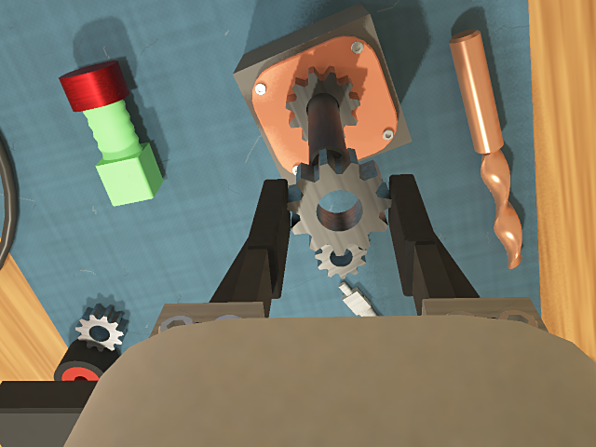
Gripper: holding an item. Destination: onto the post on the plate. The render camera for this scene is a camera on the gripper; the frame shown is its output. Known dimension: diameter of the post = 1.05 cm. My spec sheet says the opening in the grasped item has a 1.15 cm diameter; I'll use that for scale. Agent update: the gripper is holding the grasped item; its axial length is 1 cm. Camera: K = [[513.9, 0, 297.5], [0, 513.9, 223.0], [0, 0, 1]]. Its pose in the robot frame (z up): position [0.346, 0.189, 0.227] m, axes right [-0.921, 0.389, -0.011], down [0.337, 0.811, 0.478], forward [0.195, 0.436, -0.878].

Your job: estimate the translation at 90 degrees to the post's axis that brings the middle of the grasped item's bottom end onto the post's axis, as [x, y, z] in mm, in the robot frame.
[-0.8, -7.8, 0.0]

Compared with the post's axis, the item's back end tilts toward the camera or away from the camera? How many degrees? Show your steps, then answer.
If it were straight, the item would be seen about 25° from end-on
It's seen about 25° from end-on
Its back end leans 25 - 25 = 0°
Final answer: 0 deg

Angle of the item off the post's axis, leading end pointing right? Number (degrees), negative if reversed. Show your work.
Leading end at [337, 193]
10 mm back along its center line: [339, 210]
If it were straight, that would be at [339, 210]
The difference has a component of 0.0 px left
At about 4.07 px/mm, that's 0.0 / 4.07 = 0.0 mm
Its back end leans asin(0.0 / 10) = 0° that way
Final answer: 0

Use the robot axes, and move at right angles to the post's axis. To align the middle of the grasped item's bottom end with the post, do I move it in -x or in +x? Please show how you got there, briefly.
Move right ≈ -1.2 mm, along [-0.97, 0.25, 0.00]
Move away from the camera ≈ -7.7 mm, along [0.25, 0.97, 0.00]
x: -1.2 × -0.97 + -7.7 × 0.25 = -0.8 mm
Final answer: -x

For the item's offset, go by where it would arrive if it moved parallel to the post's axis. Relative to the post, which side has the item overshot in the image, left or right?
Right

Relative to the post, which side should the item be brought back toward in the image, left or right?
Left

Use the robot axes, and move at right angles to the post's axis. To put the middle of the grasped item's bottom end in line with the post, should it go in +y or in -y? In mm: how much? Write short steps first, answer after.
Move right ≈ -1.2 mm, along [-0.97, 0.25, 0.00]
Move away from the camera ≈ -7.7 mm, along [0.25, 0.97, 0.00]
y: -1.2 × 0.25 + -7.7 × 0.97 = -7.8 mm
Final answer: -y, 7.8 mm

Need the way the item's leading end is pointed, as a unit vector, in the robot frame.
[0.00, 0.00, -1.00]

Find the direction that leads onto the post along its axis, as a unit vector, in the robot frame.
[0.00, 0.00, -1.00]

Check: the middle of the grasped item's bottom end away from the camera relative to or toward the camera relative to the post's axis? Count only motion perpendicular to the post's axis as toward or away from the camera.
away

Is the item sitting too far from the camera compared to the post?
Yes

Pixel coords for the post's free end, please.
[329, 166]

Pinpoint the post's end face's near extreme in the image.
[327, 150]

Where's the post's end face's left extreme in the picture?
[312, 168]

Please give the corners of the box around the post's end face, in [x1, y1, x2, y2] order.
[311, 150, 346, 182]

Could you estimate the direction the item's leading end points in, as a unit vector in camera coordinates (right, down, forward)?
[0.01, -0.48, 0.88]

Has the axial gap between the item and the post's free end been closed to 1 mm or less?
yes

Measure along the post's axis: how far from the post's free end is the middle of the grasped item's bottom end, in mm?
0.4 mm

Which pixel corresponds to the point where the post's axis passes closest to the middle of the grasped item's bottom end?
[329, 167]

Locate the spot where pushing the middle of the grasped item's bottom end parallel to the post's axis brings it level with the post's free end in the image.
[337, 192]
